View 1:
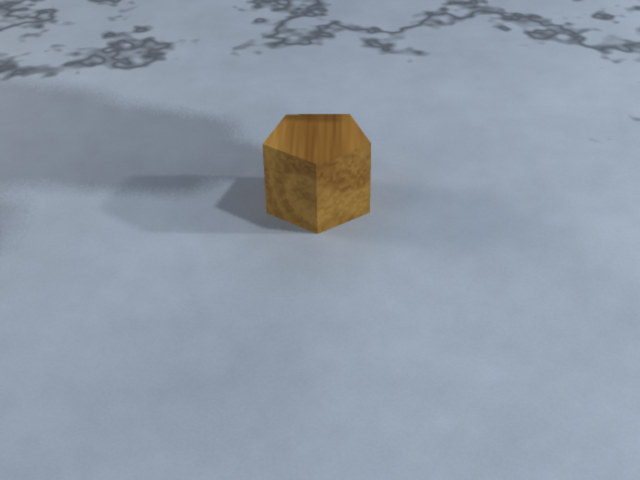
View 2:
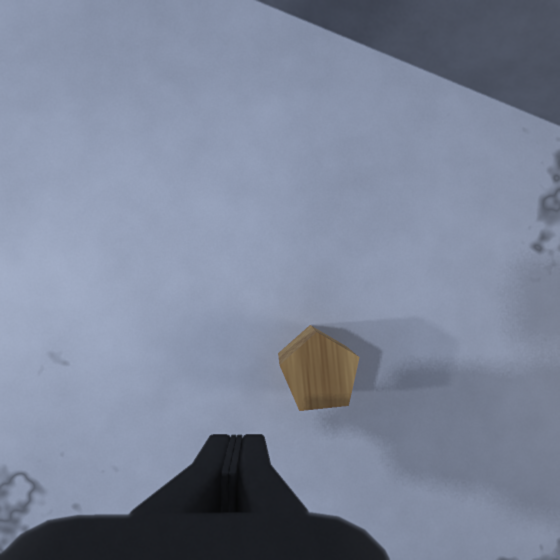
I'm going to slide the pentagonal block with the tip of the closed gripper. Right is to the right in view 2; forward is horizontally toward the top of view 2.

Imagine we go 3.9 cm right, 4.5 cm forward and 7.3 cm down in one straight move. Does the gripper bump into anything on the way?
Yes
